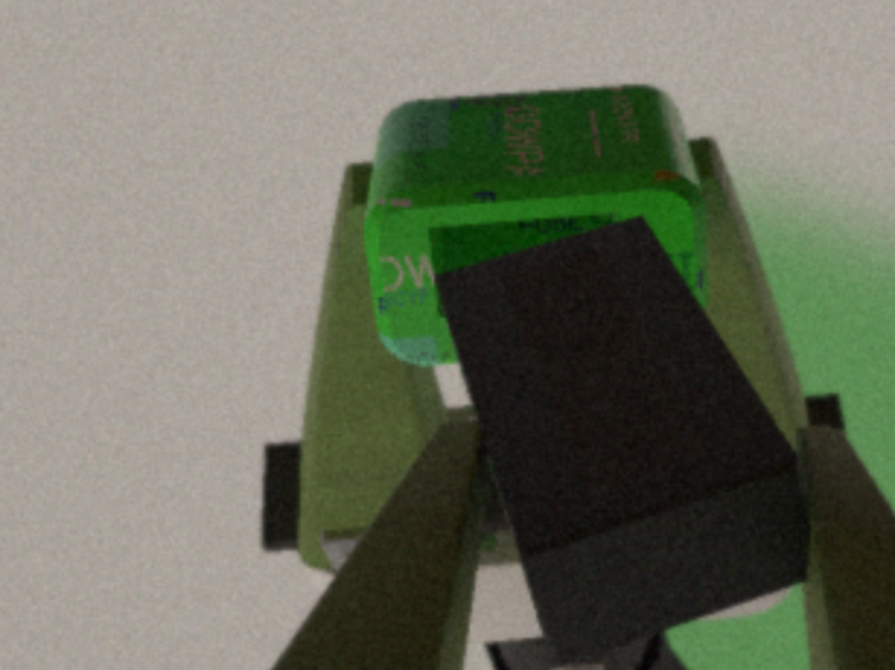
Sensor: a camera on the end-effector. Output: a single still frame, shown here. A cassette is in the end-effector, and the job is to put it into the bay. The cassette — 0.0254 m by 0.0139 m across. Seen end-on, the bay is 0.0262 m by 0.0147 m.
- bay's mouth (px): (528, 266)
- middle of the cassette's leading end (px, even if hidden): (550, 292)
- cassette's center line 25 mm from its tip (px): (600, 402)
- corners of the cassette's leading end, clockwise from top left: (438, 276), (637, 218), (656, 308), (464, 366)
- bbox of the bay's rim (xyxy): [427, 212, 624, 318]
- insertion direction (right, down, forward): [-0.11, -0.47, 0.88]
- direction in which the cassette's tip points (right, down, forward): [-0.28, -0.40, 0.87]
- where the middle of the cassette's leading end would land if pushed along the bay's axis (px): (543, 189)
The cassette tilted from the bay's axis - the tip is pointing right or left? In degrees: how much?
10 degrees left
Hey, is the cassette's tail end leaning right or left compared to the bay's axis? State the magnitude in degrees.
10 degrees right
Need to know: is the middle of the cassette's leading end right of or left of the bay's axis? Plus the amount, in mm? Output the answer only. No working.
2.6 mm right
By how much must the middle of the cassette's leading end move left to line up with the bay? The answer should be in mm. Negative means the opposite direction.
+2.6
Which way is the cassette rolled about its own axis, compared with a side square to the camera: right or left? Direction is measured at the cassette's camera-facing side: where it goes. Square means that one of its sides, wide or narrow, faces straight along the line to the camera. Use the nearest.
right
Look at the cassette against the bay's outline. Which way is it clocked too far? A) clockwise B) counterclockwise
B
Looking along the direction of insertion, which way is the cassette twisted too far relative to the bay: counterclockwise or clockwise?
counterclockwise
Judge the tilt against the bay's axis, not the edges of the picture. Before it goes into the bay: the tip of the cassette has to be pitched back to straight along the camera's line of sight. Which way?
Toward the lens
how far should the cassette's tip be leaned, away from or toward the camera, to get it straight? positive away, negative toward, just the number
-3°
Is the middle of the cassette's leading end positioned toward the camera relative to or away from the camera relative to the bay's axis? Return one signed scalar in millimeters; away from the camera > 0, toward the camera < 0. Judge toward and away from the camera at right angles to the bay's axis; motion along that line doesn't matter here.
-11.9
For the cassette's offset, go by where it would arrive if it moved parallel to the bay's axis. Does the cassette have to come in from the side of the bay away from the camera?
No
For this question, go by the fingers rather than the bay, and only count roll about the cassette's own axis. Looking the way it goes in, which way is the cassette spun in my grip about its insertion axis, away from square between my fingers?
Counterclockwise
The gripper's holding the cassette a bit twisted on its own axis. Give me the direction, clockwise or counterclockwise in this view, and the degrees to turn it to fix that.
Clockwise, 12°
